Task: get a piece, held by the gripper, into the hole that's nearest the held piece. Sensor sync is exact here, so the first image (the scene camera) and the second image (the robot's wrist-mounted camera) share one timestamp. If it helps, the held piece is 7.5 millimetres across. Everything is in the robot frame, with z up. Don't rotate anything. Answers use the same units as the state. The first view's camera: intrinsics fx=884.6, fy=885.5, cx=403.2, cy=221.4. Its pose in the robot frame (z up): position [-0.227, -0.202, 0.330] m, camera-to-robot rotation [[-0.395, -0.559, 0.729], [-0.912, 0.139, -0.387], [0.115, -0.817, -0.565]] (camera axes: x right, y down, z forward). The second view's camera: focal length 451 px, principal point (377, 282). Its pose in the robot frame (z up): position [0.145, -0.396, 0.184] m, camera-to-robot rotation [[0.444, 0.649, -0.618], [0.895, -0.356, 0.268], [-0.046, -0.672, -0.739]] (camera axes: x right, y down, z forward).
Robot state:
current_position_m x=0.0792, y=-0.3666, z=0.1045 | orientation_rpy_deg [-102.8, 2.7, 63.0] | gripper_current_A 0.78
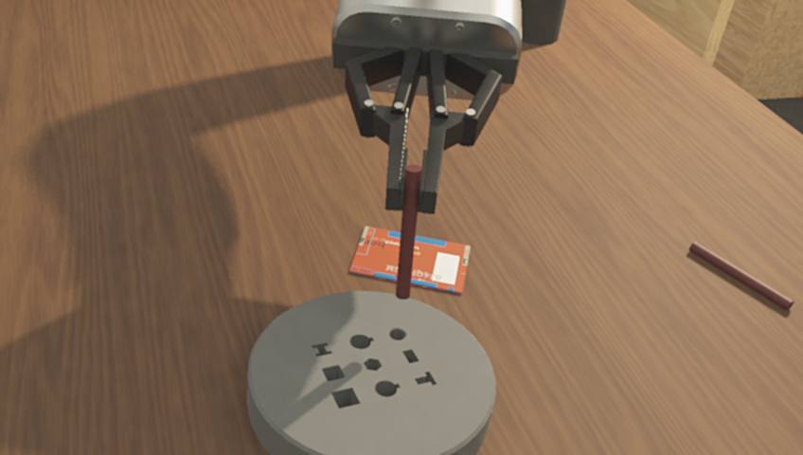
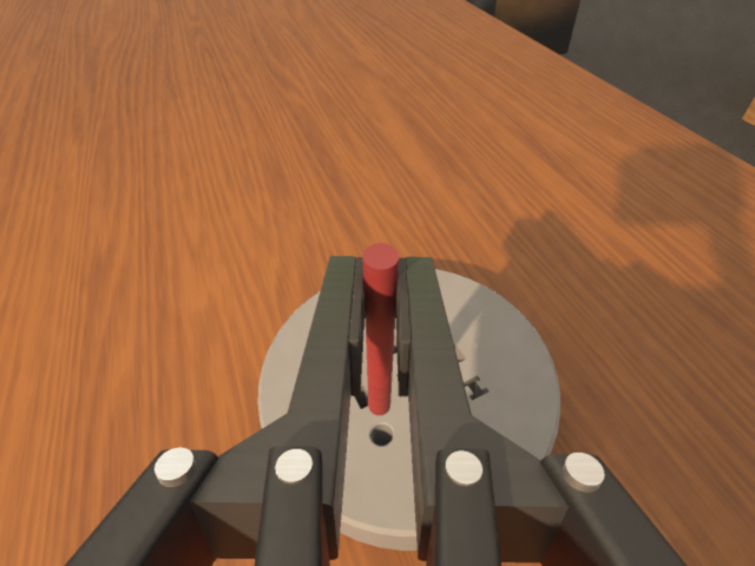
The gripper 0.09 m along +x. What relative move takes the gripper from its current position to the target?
x=0.0900, y=0.0000, z=0.0000

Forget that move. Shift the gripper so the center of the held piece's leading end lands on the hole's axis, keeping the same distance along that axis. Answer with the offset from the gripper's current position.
x=-0.0010, y=0.0003, z=0.0000
